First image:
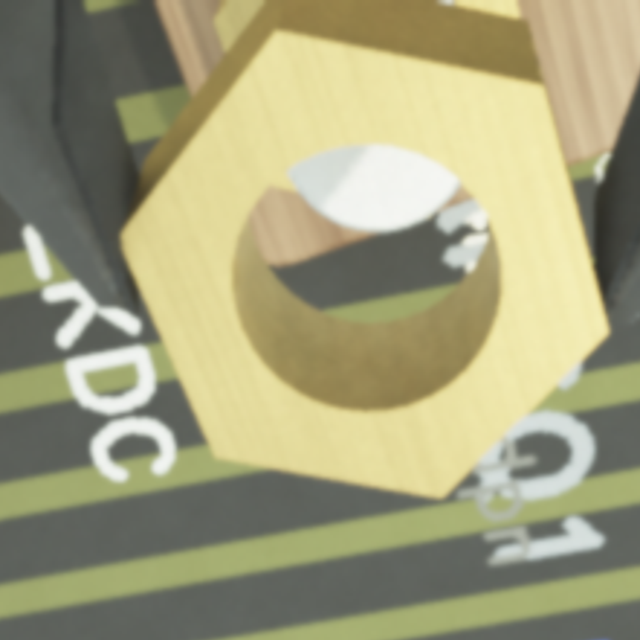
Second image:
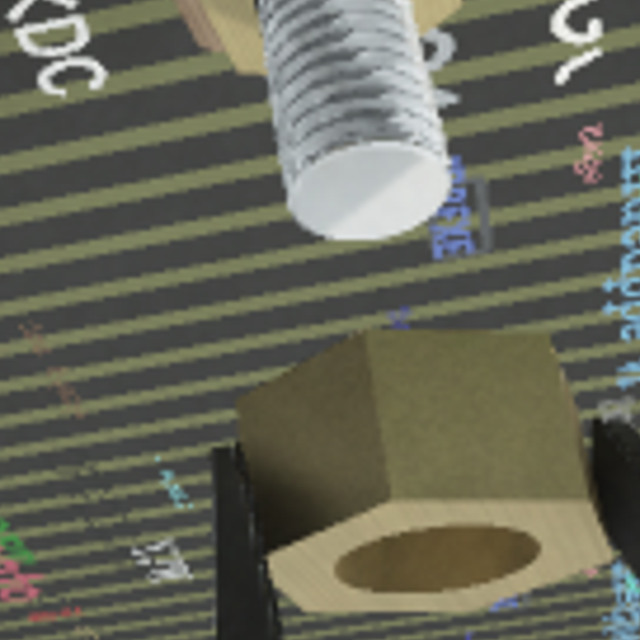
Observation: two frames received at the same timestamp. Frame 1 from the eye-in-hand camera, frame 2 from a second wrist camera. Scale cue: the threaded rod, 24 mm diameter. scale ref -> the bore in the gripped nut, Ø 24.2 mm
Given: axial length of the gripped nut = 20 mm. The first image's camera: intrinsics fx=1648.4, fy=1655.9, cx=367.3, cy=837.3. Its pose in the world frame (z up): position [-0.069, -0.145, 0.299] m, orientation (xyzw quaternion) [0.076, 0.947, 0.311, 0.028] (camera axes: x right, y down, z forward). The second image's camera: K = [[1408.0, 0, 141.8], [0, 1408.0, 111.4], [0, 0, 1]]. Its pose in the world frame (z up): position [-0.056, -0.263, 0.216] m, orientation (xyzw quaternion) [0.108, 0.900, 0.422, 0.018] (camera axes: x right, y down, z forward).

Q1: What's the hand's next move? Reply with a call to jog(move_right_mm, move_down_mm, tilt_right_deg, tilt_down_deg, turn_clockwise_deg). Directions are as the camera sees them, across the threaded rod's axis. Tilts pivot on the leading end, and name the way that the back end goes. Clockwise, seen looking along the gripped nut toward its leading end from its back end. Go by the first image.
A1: jog(0.6, 0.8, 0, -4, 0)
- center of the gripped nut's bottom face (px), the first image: (370, 203)
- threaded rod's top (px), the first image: (377, 129)
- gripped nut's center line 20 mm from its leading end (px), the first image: (367, 284)
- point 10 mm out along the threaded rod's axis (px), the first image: (376, 152)
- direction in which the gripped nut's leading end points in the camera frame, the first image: [0.01, -0.65, 0.76]
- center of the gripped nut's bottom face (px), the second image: (407, 399)
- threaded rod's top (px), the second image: (370, 196)
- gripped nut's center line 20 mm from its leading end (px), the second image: (435, 558)
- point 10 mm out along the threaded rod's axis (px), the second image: (382, 255)
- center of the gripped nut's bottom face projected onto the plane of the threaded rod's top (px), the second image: (366, 193)
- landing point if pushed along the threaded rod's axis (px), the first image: (371, 122)
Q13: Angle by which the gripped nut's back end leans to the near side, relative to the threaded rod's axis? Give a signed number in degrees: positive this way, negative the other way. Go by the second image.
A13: -3.9
